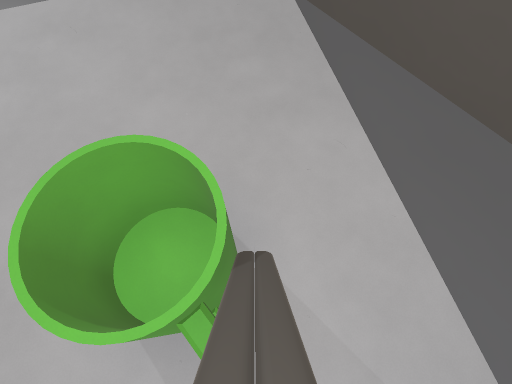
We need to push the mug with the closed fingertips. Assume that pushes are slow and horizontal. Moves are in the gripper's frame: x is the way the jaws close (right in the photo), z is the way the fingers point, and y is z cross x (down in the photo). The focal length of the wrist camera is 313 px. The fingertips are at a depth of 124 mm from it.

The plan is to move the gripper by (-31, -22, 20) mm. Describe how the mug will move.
It slides, and turns counterclockwise by about 30° (seen from above).
